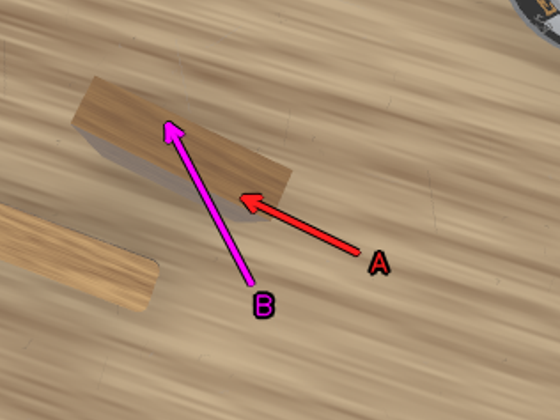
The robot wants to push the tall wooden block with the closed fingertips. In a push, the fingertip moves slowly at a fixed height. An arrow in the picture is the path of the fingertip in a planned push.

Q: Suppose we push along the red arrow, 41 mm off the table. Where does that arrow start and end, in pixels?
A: From (357, 252) to (244, 197)

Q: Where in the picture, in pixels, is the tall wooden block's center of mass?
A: (178, 161)

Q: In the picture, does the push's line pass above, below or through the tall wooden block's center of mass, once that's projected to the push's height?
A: Through it

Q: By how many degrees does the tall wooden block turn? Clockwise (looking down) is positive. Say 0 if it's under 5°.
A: 0
